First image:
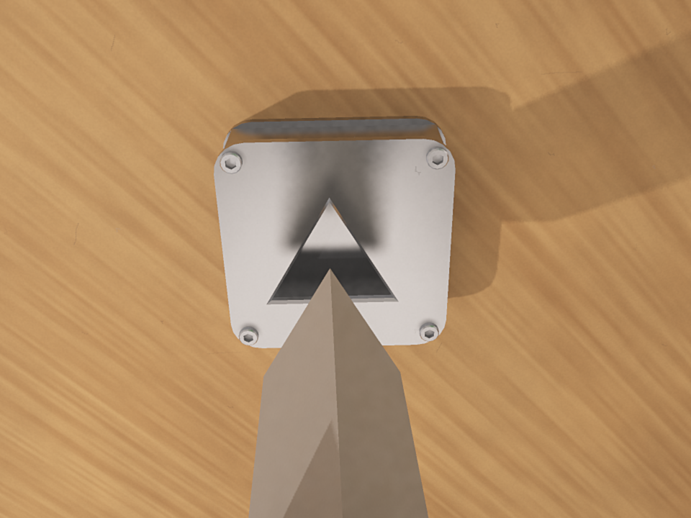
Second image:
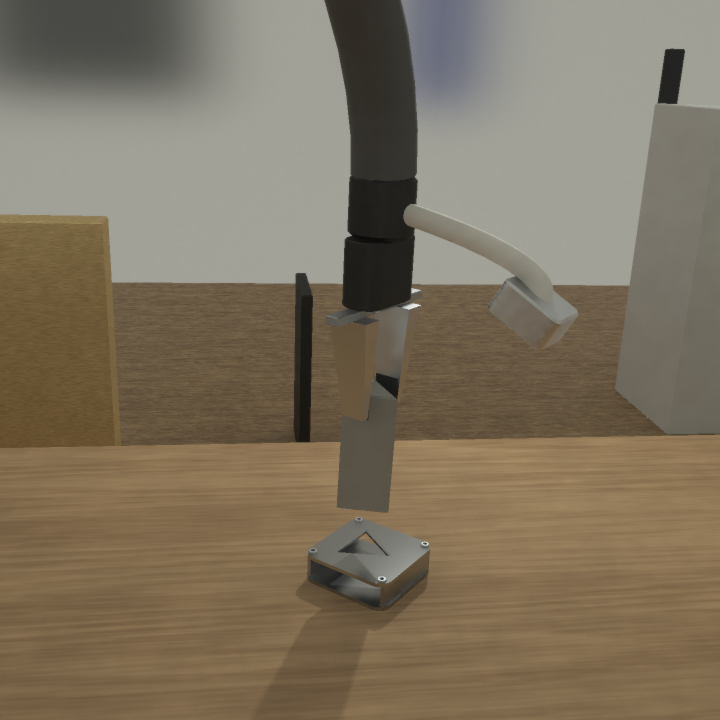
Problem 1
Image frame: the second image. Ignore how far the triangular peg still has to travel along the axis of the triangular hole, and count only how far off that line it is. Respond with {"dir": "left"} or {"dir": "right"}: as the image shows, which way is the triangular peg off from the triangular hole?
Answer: {"dir": "left"}
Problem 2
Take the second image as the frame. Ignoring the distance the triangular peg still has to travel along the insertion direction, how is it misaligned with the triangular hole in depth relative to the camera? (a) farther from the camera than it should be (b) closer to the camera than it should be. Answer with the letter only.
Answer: a
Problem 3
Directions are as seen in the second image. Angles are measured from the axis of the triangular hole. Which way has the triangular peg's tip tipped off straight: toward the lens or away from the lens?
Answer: Away from the lens, by 3°.
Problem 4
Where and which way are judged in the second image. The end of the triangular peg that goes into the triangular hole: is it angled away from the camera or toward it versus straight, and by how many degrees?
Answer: Away from the camera, 3°
